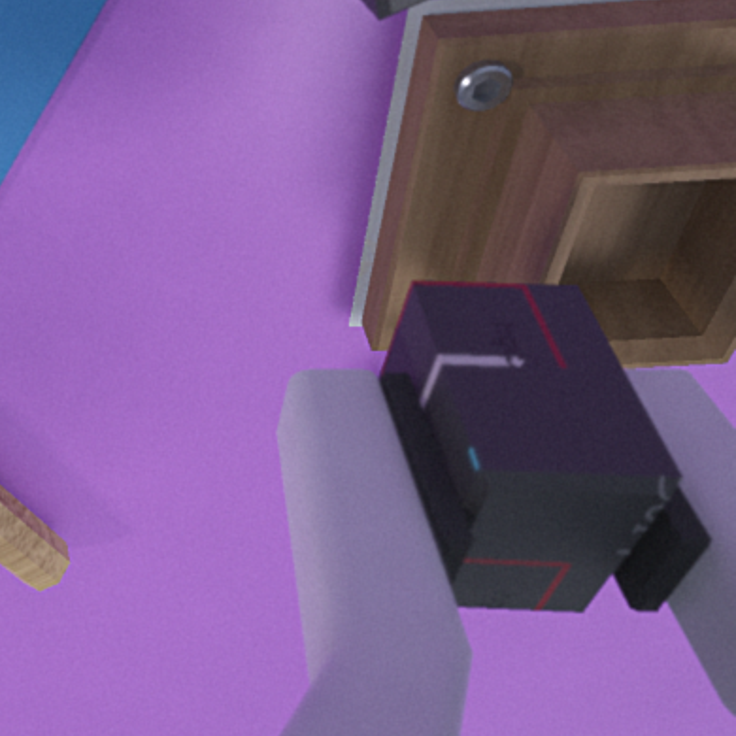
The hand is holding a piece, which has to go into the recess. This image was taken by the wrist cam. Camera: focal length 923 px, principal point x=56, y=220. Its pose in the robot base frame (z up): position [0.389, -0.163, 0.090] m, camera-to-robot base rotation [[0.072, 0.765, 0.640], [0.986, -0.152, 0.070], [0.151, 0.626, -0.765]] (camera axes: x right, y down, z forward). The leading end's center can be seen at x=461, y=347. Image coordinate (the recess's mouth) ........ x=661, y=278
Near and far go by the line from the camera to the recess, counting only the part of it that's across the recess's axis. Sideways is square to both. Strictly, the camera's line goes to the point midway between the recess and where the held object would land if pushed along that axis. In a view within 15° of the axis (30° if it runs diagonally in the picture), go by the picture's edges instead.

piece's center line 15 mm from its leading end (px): x=513, y=483
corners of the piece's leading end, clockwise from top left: x=416, y=280, x=559, y=285, x=500, y=407, x=374, y=402
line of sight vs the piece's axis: 51 degrees
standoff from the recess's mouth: 14.2 mm
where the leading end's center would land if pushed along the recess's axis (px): x=414, y=248
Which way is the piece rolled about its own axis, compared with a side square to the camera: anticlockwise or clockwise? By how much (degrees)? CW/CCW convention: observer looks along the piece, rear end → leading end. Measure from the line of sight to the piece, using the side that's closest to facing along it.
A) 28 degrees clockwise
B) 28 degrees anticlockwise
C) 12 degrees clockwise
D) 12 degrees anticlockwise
A
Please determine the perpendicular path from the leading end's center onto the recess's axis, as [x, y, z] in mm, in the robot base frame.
[6.8, 27.9, 4.0]
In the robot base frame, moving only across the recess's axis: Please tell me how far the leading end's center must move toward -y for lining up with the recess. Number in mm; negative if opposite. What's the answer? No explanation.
-27.9
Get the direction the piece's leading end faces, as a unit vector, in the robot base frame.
[0.00, 0.20, -0.98]
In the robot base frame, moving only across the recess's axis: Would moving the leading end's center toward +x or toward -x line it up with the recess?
+x
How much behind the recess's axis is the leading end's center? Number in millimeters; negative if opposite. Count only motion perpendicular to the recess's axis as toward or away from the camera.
-21.4
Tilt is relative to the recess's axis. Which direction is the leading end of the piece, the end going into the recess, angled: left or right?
right
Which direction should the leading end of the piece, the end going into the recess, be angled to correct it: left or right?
left
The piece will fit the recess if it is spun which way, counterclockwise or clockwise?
counterclockwise
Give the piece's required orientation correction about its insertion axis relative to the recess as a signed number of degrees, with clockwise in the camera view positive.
-4°
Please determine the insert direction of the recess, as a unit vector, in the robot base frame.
[0.00, 0.14, -0.99]
